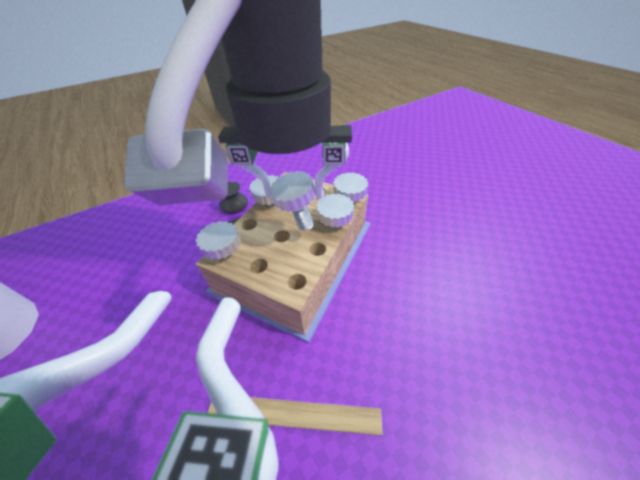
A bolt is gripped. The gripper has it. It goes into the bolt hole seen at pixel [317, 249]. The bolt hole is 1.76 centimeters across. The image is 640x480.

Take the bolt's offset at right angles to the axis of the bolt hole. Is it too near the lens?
No
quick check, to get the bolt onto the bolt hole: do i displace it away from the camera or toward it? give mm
toward the camera, 16.0 mm
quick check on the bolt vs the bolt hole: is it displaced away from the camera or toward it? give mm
away from the camera, 16.0 mm
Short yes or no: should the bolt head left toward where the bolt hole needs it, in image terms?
No
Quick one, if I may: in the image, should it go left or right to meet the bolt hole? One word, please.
right
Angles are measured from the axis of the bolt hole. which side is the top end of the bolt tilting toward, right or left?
left
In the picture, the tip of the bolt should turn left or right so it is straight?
left
